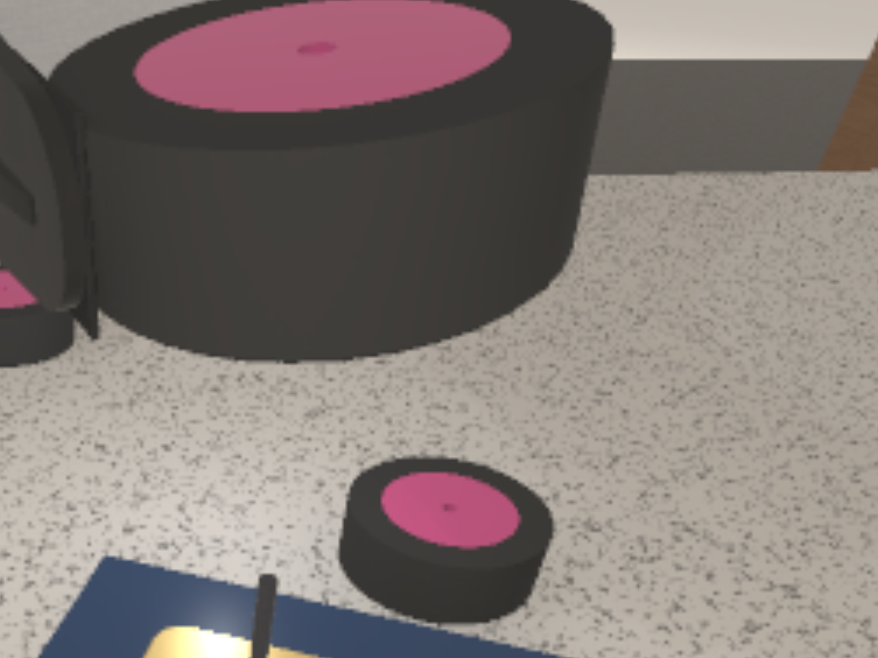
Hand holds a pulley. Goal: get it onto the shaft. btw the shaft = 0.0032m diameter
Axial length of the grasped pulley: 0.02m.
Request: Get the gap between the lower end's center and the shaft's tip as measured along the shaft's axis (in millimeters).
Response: 52.5 mm
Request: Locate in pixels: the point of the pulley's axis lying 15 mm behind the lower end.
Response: (316, 100)
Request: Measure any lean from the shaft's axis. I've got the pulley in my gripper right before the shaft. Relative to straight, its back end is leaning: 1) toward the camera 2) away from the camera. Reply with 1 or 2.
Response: 1
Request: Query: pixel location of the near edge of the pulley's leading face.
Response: (303, 367)
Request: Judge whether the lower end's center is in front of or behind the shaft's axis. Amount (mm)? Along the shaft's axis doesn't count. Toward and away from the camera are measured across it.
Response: in front, 3.6 mm
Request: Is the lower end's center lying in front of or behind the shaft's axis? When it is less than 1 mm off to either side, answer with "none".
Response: in front
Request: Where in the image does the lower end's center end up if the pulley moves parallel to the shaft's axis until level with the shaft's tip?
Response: (269, 593)
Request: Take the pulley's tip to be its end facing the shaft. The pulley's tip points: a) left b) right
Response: b
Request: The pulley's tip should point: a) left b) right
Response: a
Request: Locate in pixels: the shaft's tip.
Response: (268, 579)
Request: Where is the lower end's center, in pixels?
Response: (315, 242)
